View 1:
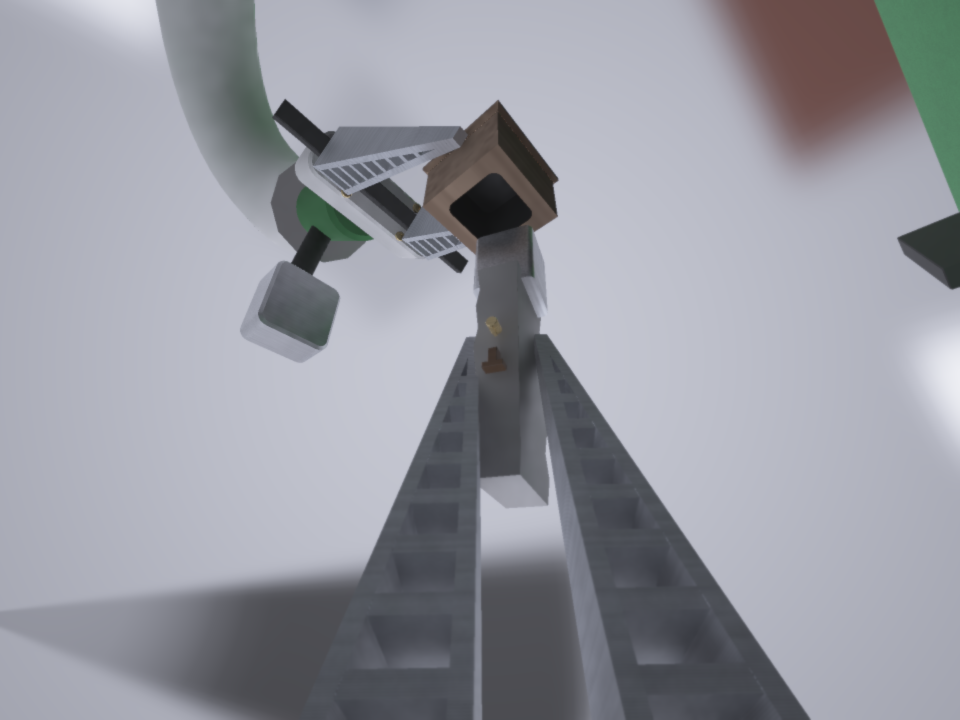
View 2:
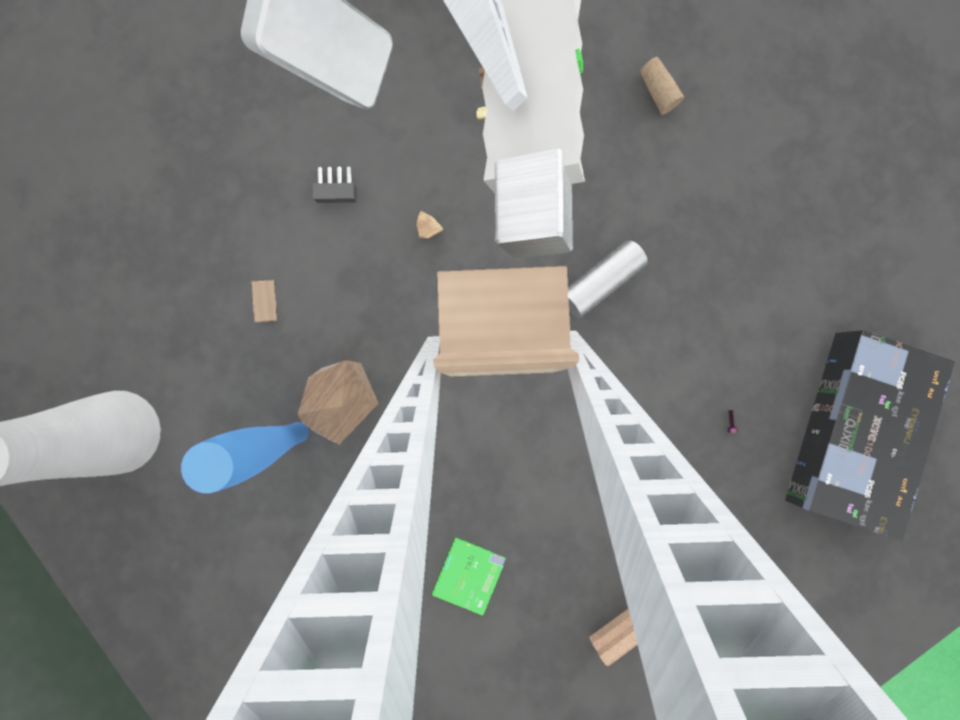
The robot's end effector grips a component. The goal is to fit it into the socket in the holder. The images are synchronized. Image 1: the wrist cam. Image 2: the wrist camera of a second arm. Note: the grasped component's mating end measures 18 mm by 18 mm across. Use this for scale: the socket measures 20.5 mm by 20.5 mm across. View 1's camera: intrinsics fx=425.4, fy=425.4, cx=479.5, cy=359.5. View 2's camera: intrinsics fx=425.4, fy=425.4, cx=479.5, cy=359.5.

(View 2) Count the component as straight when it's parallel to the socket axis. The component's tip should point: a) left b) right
b
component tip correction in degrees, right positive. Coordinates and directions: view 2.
2
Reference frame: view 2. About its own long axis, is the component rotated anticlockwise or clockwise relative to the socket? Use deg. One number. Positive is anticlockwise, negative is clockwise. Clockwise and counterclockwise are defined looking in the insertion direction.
-20
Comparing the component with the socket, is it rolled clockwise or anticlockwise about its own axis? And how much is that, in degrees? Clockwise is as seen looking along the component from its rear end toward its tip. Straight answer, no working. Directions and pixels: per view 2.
20° clockwise
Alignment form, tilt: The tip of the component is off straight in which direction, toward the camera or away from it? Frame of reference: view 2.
The tip is off straight by 2° away from the camera.
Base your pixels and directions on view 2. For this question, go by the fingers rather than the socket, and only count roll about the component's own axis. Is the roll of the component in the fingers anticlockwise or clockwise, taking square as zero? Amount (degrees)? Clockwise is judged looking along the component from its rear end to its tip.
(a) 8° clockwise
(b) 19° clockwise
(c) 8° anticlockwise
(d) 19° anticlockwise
d
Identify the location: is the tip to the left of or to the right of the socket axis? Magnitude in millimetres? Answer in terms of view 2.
10.1 mm right
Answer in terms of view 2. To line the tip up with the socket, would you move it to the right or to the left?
left
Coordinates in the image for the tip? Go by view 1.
(511, 251)
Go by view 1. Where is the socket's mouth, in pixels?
(490, 211)
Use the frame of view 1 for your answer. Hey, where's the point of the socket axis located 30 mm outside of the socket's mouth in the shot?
(490, 277)
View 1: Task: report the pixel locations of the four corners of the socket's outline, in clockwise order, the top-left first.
(445, 208), (495, 168), (535, 215), (486, 248)
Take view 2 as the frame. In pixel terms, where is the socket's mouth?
(500, 284)
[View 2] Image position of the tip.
(535, 248)
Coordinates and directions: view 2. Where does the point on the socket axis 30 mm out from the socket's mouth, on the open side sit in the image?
(495, 178)
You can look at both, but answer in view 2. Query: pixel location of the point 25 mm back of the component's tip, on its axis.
(534, 157)
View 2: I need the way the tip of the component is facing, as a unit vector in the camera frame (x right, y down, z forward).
[0.01, 1.00, -0.02]
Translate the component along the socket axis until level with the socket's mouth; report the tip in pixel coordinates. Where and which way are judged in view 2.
(537, 283)
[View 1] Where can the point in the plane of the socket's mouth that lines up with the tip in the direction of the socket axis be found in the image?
(510, 232)
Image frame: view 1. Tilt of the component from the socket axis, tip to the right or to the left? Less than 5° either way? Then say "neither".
neither
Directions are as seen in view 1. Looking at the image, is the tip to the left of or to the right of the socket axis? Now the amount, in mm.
6.3 mm right
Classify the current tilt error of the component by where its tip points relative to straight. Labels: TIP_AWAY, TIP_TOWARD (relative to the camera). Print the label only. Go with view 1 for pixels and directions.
TIP_TOWARD
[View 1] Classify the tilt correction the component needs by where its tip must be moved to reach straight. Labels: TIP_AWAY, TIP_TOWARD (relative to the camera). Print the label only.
TIP_AWAY
